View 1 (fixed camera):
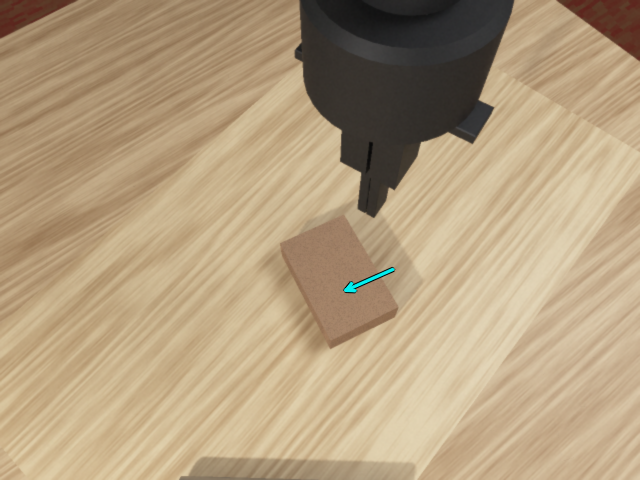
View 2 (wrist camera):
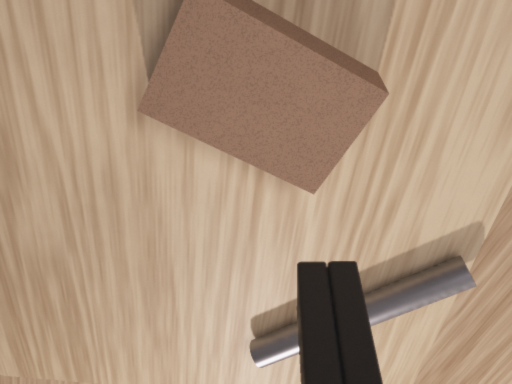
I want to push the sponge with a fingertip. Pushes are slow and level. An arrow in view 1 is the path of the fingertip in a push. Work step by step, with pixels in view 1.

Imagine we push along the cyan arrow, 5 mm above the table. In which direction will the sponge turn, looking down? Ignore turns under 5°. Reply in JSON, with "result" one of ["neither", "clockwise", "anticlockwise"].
Center of mass: (337, 280)
Path: (392, 269) to (346, 290)
Looking along the push, its line passes 9 mm left of the center of mass.
Pushing on the left turns it clockwise.
Answer: {"result": "clockwise"}
